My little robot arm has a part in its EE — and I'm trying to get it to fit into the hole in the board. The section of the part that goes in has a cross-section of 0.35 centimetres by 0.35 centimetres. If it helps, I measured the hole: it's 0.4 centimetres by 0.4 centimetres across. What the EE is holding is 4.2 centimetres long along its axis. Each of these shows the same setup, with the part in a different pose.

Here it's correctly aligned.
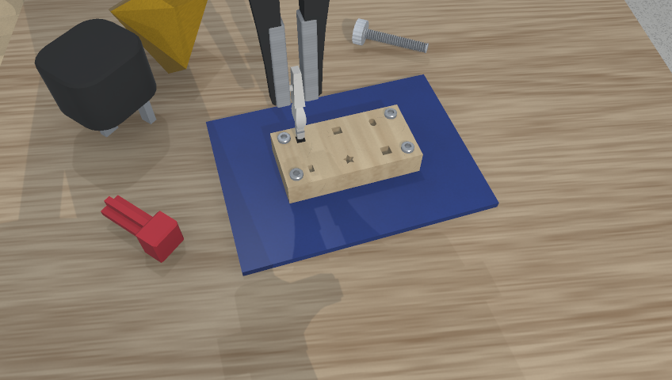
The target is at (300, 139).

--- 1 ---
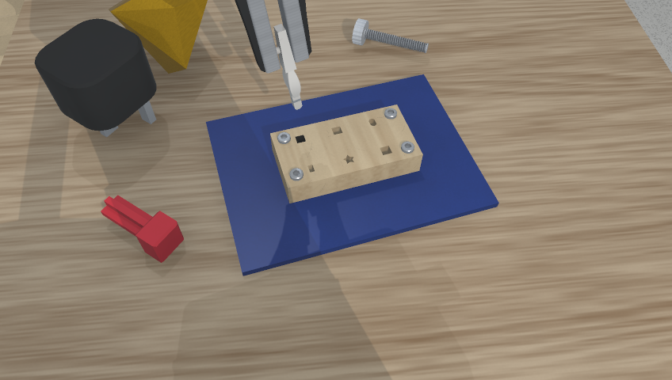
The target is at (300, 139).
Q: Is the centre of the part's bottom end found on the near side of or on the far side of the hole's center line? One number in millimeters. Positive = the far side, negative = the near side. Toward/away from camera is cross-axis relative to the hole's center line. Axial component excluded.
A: 0.0
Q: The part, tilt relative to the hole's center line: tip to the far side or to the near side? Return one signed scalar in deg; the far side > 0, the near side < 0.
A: -2
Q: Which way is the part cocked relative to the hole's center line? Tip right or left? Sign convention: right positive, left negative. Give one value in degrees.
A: +7
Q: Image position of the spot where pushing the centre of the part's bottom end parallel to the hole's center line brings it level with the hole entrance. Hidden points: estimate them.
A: (300, 139)

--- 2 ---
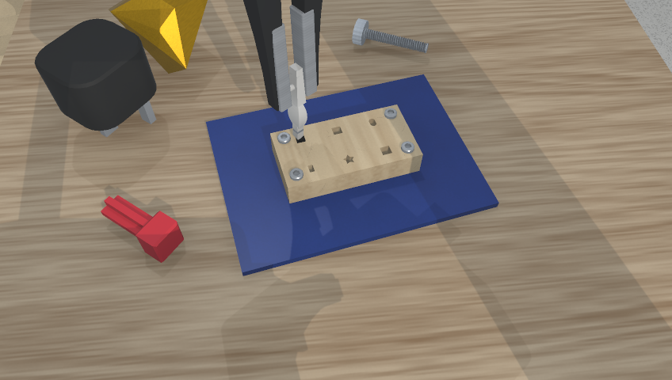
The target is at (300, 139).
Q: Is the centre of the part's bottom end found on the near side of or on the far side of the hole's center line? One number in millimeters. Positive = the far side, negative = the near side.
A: +0.4
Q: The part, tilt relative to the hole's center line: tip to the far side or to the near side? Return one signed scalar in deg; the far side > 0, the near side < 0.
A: -3
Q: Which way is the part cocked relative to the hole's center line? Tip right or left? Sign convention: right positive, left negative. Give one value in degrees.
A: -1
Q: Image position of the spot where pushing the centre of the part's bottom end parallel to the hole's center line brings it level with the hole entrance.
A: (298, 138)

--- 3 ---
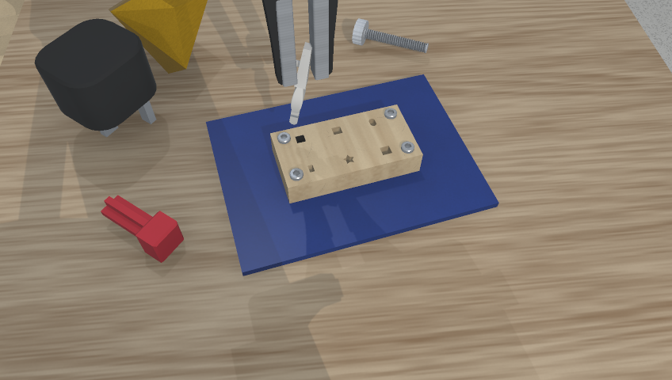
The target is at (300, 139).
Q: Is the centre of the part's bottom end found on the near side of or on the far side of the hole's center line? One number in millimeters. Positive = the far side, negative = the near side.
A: -0.7
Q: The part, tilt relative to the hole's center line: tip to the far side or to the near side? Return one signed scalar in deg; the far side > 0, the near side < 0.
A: -3
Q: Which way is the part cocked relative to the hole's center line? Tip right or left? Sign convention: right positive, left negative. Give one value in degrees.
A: -11
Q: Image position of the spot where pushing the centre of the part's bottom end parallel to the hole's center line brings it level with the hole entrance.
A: (294, 140)

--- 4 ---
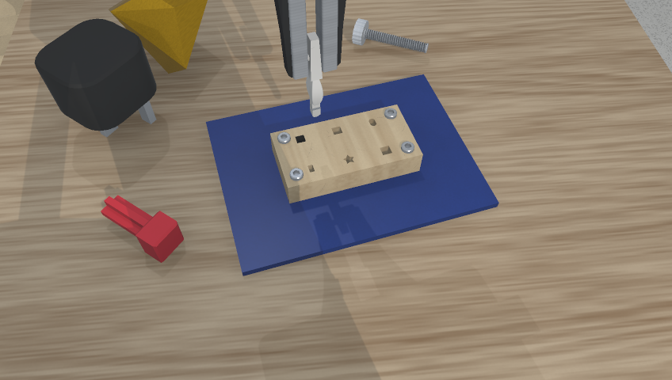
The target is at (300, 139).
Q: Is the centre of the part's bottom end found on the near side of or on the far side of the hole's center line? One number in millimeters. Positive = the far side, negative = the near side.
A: -6.9
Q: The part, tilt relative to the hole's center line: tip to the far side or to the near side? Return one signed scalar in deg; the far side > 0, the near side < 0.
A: 0
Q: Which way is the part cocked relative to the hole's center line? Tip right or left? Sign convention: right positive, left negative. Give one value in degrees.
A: 0
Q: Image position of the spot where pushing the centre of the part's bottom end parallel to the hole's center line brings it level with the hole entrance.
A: (316, 149)
